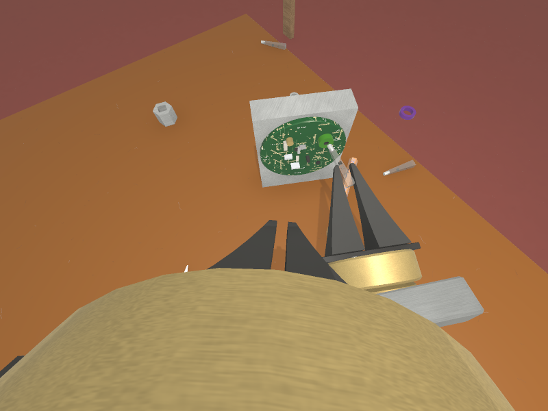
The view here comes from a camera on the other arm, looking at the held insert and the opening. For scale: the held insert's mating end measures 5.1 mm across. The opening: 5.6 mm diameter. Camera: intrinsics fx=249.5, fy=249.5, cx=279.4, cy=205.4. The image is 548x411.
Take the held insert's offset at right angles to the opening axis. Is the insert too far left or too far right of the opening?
right
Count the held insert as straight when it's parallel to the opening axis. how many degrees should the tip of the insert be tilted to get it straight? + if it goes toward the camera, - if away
-17°
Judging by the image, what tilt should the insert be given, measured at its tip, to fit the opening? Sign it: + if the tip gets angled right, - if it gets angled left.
11°
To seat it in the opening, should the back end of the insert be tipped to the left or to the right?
left
